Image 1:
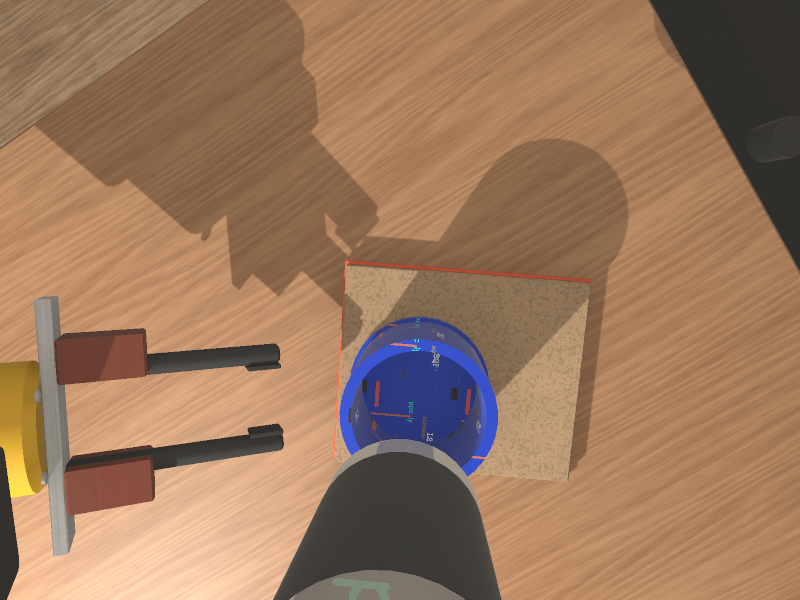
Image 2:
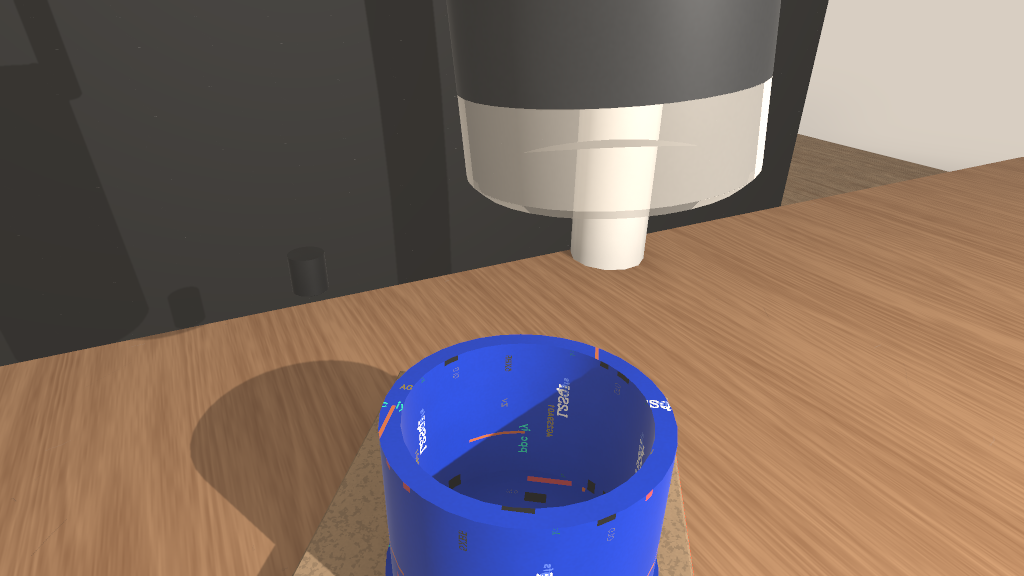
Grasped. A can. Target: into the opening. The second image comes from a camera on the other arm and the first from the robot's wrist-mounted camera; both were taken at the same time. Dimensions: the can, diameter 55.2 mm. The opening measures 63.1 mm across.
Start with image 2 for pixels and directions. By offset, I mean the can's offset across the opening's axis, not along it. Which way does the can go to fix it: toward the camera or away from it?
Away from the camera, 5.1 mm.

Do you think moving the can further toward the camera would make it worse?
Yes

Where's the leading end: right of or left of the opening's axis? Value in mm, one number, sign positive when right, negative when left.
14.2

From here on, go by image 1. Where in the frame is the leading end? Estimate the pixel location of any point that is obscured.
(400, 514)

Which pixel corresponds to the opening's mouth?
(418, 417)

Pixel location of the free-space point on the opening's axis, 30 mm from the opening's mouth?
(417, 441)

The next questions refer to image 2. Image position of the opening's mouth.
(527, 410)

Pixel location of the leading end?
(608, 171)

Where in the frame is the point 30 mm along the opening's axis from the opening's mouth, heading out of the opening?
(531, 306)

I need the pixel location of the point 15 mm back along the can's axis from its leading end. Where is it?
(608, 92)

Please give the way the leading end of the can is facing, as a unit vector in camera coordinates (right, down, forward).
[0.08, 0.89, 0.45]

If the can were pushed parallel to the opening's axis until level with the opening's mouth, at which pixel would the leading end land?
(584, 429)

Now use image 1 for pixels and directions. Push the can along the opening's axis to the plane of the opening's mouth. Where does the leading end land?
(406, 446)

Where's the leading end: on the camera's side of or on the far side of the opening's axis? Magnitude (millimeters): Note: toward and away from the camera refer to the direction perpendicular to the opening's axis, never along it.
14.2 mm to the far side

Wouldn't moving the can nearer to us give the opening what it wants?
Yes

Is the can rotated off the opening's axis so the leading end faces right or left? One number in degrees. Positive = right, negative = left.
1
